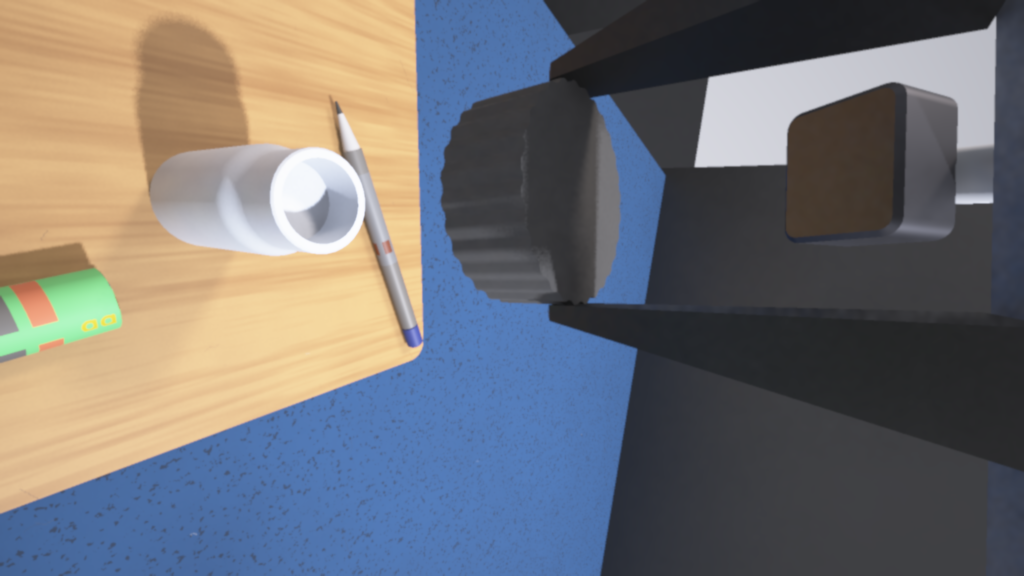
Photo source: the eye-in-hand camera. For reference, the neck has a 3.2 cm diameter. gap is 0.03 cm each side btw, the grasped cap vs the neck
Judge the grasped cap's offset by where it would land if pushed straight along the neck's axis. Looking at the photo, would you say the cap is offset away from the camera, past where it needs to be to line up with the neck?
No
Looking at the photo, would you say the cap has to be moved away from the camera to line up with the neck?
Yes
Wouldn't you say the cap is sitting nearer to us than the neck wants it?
Yes
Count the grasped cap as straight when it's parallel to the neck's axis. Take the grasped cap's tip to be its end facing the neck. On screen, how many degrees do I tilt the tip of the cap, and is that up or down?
5.9°, up
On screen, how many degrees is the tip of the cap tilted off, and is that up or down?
5.9°, down
